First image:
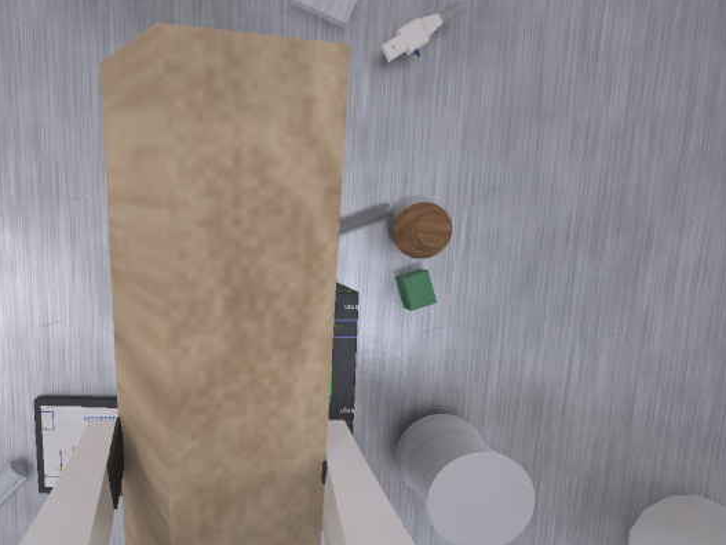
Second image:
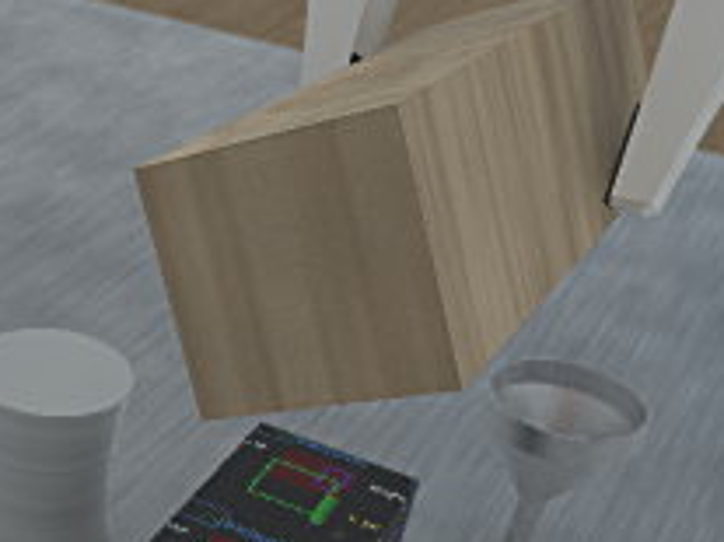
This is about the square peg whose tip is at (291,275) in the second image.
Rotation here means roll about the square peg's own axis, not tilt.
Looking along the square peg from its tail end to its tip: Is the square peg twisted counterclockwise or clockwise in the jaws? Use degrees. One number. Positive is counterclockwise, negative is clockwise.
-24.7
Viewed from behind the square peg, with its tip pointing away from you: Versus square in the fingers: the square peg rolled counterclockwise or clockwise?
clockwise
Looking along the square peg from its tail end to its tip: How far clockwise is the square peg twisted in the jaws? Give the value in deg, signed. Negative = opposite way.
24.7
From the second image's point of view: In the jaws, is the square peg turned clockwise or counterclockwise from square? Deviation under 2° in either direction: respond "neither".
counterclockwise
